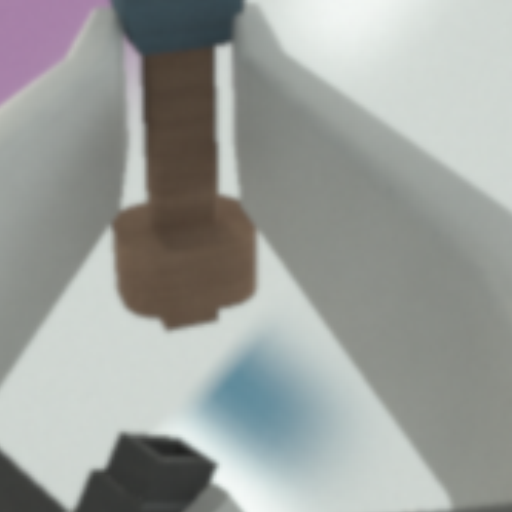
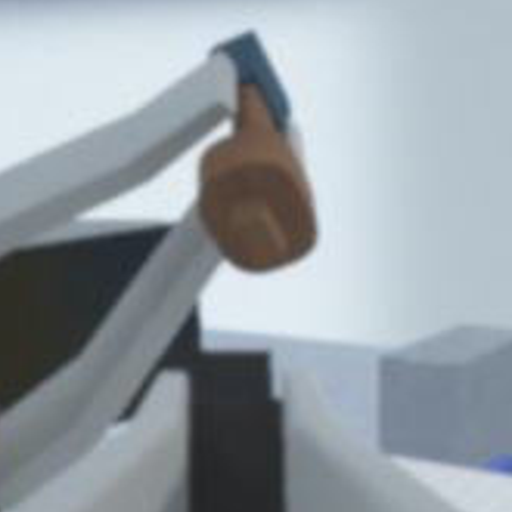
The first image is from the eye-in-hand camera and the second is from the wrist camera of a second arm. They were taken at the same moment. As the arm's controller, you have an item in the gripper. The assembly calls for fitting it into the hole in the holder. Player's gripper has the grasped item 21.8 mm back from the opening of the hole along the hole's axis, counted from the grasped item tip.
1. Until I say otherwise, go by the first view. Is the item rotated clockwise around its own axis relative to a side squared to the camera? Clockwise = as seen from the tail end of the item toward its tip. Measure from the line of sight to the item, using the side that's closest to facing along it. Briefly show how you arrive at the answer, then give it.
Across its tip, its midline runs from (161, 323) to (213, 313)
Square to the camera, that would run from (160, 319) to (214, 317)
So it's rolled about 16° counterclockwise
Answer: no
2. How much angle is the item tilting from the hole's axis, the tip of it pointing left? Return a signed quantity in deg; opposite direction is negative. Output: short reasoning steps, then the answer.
Tip at (187, 318)
50 mm back along its center line: (176, 25)
If it were straight, that would be at (299, 35)
The difference has a component of 107.8 px left
At about 6.48 px/mm, that's 107.8 / 6.48 = 16.6 mm
Its tail end leans asin(16.6 / 50) = 19° that way, so its tip points right
Answer: -19
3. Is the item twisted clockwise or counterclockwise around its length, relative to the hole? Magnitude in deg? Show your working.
Across its tip, its midline runs from (161, 323) to (213, 313)
Matched to the hole, that would run from (167, 329) to (207, 308)
So it's rolled about 24° clockwise
Answer: clockwise, 24 degrees
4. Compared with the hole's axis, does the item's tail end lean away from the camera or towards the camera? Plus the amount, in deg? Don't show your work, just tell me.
towards, 26 degrees
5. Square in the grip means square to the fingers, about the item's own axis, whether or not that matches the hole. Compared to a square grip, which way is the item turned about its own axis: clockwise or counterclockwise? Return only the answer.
counterclockwise
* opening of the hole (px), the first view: (170, 448)
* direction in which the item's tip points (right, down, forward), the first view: [0.02, 0.95, 0.32]
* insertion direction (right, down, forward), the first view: [-0.37, 0.93, -0.08]
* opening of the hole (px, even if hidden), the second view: (236, 364)
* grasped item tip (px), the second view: (259, 241)
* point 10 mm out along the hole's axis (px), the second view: (235, 302)
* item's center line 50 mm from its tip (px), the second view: (251, 102)
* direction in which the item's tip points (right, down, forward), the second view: [0.04, 0.70, -0.72]
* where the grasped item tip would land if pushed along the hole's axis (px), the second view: (262, 370)
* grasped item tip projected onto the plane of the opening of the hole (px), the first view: (139, 436)
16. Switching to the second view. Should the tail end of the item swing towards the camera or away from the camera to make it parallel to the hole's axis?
towards
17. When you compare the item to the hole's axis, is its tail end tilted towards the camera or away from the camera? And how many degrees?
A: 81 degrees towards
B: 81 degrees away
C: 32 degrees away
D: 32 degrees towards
C
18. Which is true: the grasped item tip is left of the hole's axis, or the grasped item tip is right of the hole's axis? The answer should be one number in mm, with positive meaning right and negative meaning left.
4.0
